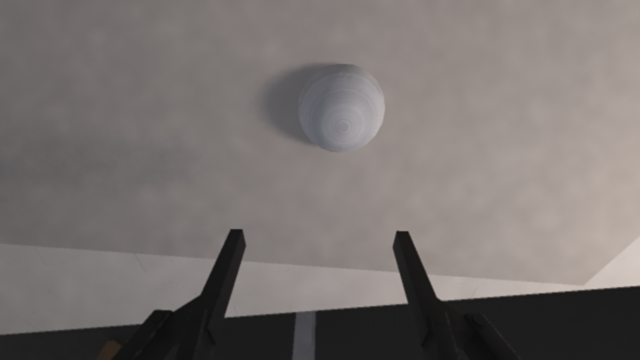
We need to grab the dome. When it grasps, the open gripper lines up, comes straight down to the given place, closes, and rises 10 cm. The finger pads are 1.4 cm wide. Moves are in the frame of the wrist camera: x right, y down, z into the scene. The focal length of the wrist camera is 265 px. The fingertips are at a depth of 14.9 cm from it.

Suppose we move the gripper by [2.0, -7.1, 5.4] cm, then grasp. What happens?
It's held firmly, and lifts cleanly.
